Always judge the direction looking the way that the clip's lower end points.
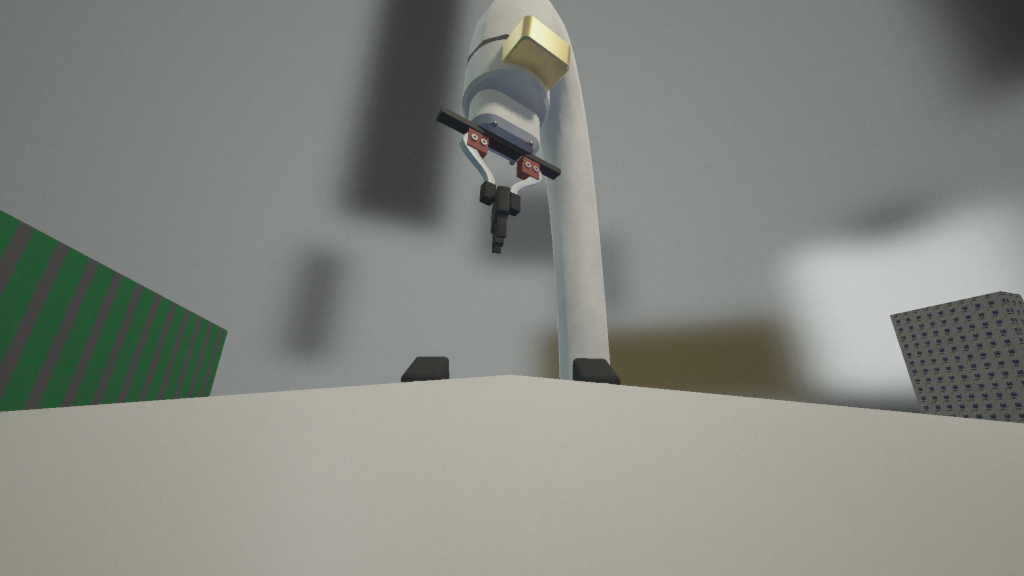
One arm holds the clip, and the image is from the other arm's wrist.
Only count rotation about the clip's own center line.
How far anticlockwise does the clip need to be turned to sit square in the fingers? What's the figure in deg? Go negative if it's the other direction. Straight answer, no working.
23.9
